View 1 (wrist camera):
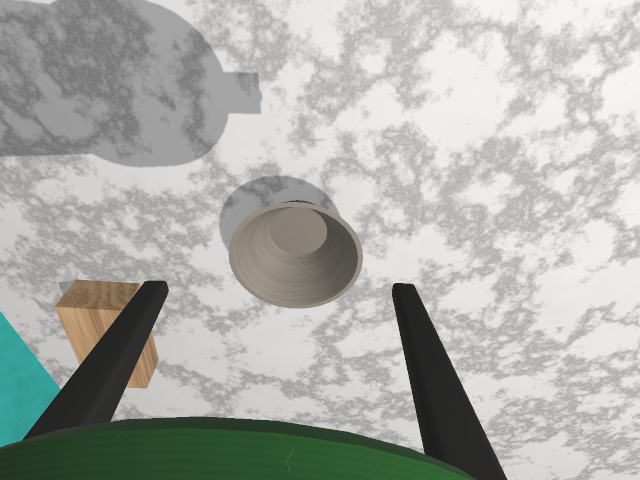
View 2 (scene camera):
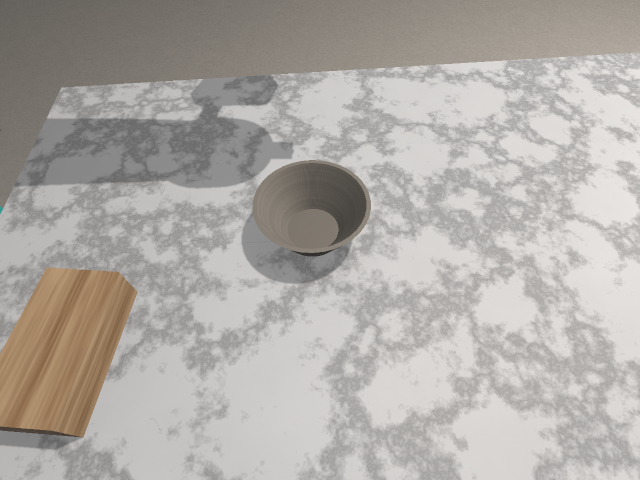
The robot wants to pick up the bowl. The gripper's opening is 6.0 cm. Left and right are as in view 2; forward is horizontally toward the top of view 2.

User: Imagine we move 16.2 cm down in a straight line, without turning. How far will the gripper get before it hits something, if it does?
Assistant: All the way
